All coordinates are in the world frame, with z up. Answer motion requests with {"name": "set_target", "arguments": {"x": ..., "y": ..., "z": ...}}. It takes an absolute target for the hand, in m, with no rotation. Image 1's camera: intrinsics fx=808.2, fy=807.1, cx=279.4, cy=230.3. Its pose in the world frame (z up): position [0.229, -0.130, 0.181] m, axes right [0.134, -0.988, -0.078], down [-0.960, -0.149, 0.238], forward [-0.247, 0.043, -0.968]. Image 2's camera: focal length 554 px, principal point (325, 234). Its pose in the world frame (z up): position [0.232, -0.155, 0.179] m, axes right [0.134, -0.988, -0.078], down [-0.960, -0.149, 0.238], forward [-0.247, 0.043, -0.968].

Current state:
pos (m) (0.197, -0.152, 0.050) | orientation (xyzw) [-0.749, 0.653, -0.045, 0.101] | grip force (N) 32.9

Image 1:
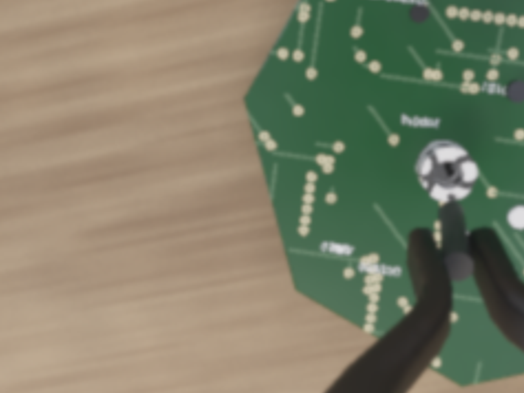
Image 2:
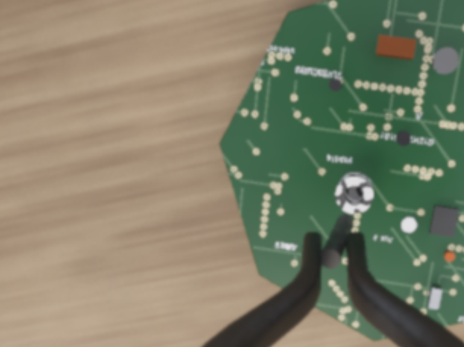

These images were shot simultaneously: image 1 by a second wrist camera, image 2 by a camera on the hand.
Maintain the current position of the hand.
{"name": "set_target", "arguments": {"x": 0.197, "y": -0.152, "z": 0.050}}
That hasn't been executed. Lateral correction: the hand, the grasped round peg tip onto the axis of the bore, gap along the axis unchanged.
{"name": "set_target", "arguments": {"x": 0.201, "y": -0.153, "z": 0.050}}
